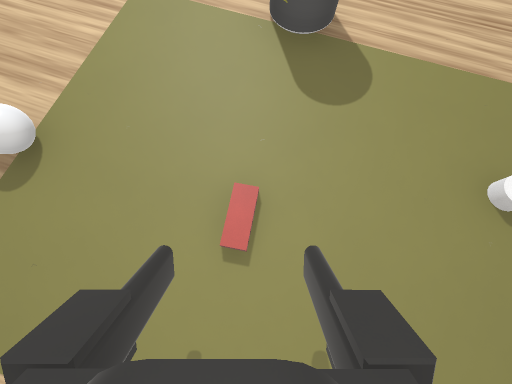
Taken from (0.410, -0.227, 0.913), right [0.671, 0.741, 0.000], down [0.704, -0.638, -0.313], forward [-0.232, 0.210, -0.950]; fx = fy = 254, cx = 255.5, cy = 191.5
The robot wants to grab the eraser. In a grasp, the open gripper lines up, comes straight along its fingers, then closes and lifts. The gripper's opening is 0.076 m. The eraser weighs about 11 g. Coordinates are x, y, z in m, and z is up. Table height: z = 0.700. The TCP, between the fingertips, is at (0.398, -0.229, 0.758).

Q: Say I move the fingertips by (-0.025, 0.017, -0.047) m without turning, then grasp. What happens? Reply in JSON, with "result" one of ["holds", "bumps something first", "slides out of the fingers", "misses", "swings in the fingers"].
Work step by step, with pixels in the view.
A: Open fingertips: (190, 227) and (285, 227)
Their height above the table: 0.011 m
Way in: clear.
The fingers overlap it by 0.007 m from their tips.
Width at the pads: 0.022 m
Once gripped, the pads press on it about 15° from head-on.
Weight: about 11 g
Center of mass: (240, 216)
The pads can hold that.
Answer: {"result": "holds"}

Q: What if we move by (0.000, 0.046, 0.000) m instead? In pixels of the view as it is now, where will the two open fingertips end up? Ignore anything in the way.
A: (234, 211) and (355, 211)

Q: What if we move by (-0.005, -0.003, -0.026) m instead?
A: (178, 261) and (288, 261)

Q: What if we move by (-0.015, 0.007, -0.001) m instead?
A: (168, 236) and (293, 236)
